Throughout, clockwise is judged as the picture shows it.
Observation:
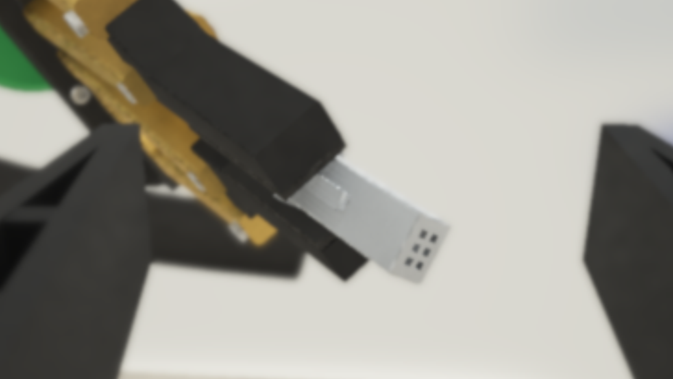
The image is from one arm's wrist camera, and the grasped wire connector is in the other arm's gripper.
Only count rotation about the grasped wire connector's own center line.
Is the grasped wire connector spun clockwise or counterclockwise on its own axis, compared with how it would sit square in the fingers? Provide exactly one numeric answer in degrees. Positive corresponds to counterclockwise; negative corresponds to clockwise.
27

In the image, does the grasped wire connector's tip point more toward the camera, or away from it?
Toward
